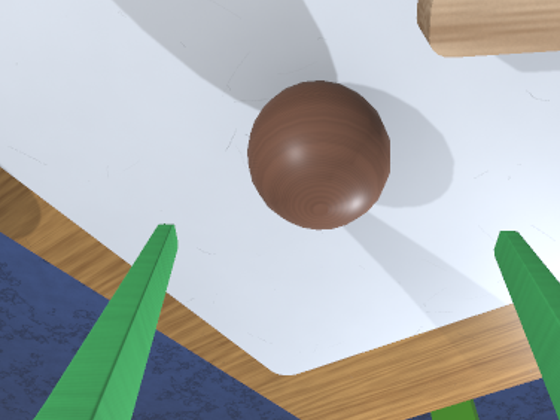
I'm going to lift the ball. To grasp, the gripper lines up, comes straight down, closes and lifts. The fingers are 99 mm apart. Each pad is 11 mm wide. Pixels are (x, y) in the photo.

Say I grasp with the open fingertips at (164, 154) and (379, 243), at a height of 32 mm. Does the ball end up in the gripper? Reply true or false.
false
